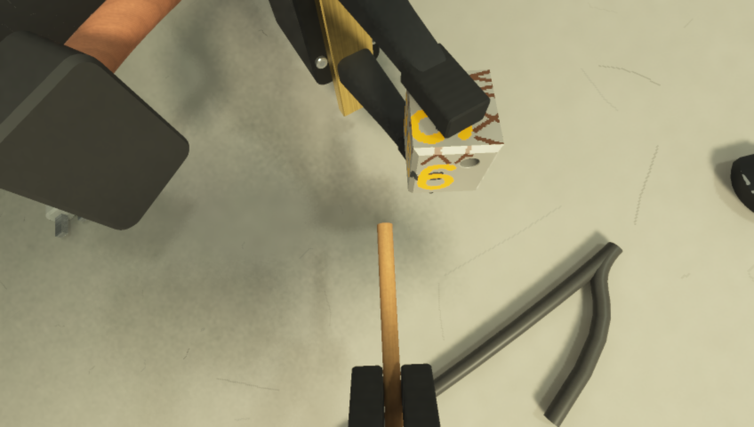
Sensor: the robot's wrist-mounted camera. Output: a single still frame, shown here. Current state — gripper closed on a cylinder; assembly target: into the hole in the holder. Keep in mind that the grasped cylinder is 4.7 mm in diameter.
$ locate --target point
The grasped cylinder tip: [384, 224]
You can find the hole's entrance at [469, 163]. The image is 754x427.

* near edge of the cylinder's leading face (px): [383, 222]
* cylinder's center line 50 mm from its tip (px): [393, 409]
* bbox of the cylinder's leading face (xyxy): [376, 222, 392, 226]
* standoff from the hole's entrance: 9.9 mm
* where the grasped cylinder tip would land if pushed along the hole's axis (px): [383, 194]
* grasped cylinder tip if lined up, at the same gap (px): [474, 198]
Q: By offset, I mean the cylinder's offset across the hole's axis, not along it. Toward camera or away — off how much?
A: 15.3 mm away from the camera.
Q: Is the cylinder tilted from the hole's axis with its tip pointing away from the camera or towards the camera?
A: towards
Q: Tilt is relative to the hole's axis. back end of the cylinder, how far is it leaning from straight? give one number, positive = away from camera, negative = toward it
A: +5°
